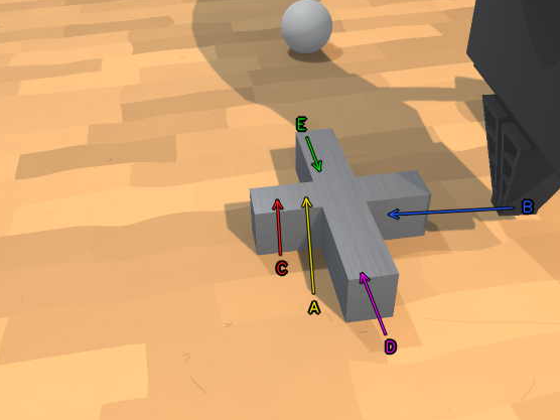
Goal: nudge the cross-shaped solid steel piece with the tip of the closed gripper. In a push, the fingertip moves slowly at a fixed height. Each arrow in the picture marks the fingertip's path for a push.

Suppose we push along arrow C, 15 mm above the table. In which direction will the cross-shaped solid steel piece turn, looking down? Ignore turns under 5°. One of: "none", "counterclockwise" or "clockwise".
clockwise

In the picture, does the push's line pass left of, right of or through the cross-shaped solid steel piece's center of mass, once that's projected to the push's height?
Left of it

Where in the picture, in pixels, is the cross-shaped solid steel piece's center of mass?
[337, 212]

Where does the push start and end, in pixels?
From [280, 254] to [277, 200]
